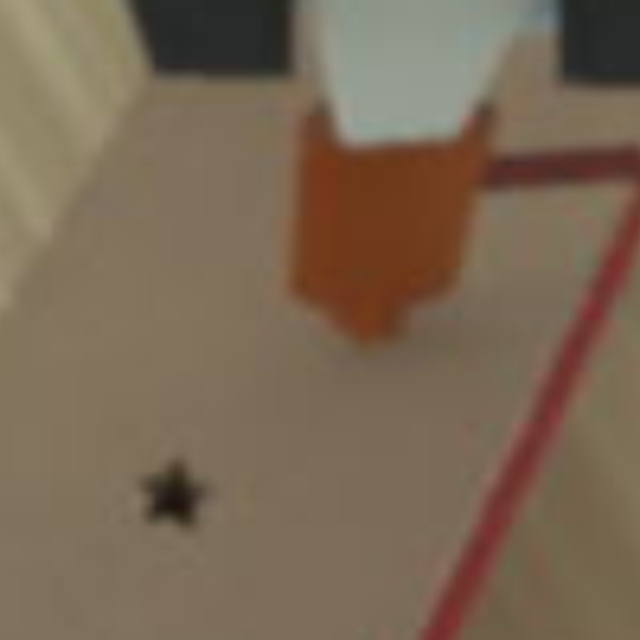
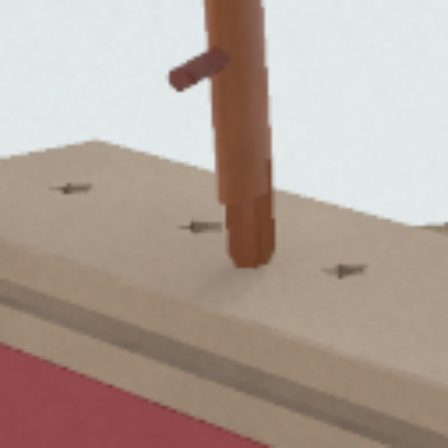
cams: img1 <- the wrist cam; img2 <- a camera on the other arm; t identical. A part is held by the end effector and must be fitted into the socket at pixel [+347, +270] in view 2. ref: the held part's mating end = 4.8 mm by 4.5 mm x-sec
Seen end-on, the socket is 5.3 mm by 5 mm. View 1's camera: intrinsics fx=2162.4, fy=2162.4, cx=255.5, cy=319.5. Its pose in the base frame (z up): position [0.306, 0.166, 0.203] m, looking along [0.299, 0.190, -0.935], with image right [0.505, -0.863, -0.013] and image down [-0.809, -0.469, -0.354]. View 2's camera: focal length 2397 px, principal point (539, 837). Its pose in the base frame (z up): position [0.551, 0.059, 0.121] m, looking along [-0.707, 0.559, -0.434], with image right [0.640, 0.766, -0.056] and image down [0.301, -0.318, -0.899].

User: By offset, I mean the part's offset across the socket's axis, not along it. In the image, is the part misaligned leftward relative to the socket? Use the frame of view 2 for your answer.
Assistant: Yes
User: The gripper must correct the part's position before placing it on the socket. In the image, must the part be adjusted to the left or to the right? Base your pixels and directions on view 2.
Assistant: To the right
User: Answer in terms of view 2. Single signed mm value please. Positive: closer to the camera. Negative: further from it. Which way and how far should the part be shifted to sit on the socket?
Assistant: 2.5
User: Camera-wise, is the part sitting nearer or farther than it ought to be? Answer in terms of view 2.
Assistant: farther
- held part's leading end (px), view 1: (366, 328)
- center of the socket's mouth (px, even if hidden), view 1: (336, 199)
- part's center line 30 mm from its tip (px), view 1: (403, 93)
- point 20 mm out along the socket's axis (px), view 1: (354, 40)
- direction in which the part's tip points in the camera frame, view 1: [-0.02, 0.41, 0.91]
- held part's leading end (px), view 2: (251, 265)
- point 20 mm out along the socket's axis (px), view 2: (337, 56)
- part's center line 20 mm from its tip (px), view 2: (237, 52)
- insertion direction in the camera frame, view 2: [0.01, 0.88, 0.48]
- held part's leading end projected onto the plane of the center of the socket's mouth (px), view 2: (251, 266)
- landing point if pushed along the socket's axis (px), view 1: (365, 329)
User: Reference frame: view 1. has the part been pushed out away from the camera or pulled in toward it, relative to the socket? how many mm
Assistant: pulled in toward the camera, 9.1 mm
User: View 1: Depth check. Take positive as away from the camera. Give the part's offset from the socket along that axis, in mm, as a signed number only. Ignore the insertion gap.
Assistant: -9.1
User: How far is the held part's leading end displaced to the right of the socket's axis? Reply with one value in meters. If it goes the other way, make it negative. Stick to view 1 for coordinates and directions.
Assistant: 0.0030
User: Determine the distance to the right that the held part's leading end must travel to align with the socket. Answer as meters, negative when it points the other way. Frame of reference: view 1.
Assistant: -0.0030
